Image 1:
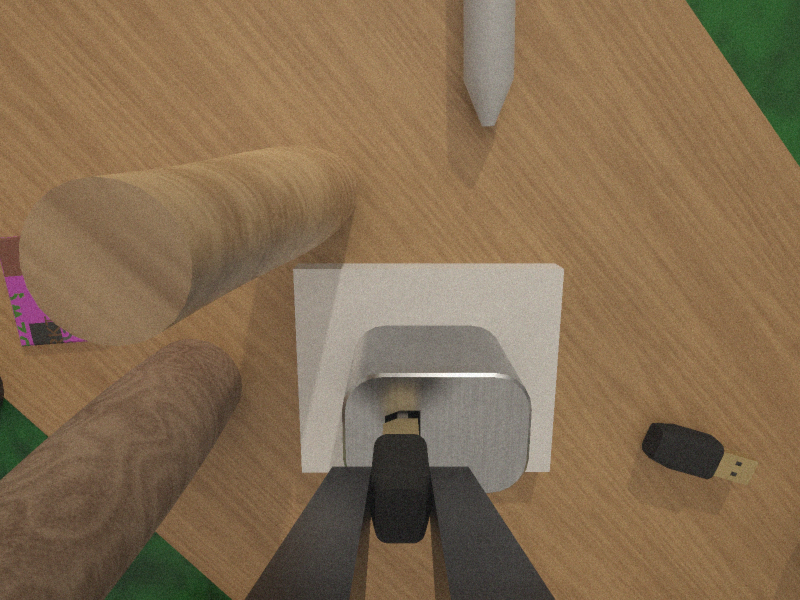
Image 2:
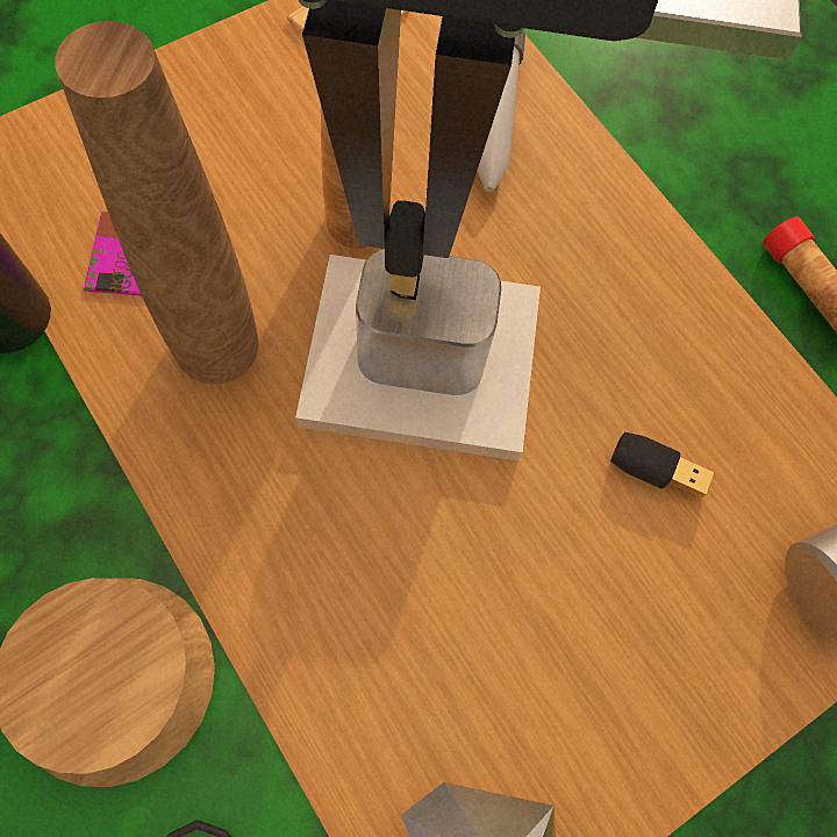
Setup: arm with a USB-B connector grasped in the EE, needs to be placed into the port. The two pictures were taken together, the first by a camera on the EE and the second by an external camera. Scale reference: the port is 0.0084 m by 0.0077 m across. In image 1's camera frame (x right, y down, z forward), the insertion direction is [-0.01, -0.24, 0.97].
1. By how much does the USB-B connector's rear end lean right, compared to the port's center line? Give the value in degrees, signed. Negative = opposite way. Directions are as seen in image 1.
0

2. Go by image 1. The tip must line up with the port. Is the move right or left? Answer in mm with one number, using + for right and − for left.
1

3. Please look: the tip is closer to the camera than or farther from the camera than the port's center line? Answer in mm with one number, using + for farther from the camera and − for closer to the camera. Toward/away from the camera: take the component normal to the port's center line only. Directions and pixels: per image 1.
1

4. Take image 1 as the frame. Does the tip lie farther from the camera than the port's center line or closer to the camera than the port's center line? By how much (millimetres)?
farther, 1 mm

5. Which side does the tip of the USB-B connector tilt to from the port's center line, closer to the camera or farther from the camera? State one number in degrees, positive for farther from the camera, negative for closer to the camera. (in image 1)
3
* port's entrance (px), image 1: (402, 428)
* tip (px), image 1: (400, 435)
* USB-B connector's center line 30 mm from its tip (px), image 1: (400, 513)
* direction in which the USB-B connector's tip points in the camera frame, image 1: [0.00, -0.18, 0.98]
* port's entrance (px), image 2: (405, 285)
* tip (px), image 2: (403, 283)
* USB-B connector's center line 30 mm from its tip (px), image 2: (407, 218)
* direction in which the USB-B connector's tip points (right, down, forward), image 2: [-0.06, 0.41, 0.91]
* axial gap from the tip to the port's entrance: 2 mm
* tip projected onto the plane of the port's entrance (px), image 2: (403, 286)
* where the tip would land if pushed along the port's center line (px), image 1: (400, 431)

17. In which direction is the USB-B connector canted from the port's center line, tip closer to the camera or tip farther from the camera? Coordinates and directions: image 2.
closer

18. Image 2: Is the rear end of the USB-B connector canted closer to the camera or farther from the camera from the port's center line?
farther

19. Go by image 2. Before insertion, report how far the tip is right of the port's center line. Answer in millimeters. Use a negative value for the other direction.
-1
